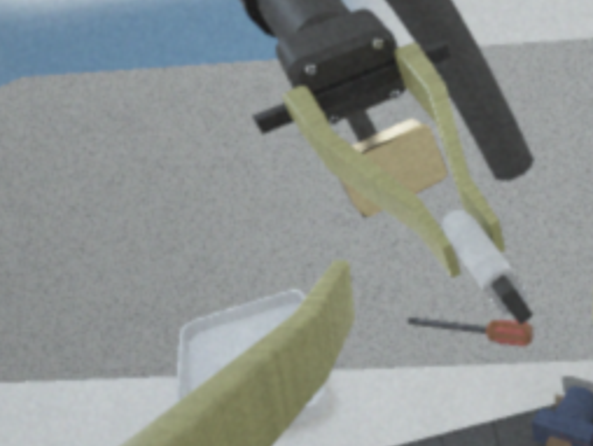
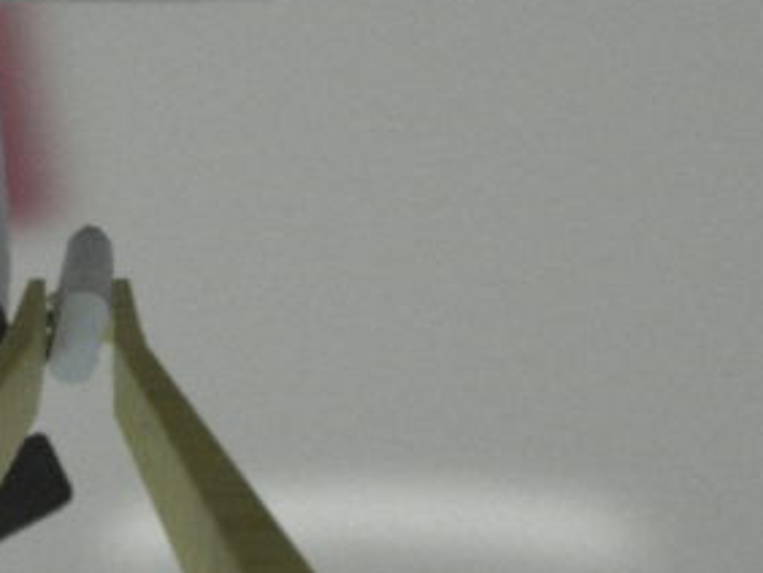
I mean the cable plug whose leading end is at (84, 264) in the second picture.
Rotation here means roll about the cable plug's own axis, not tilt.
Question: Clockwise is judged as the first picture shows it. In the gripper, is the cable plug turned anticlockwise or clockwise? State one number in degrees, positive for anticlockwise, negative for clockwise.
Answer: 13
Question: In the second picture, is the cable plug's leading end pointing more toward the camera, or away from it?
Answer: Away
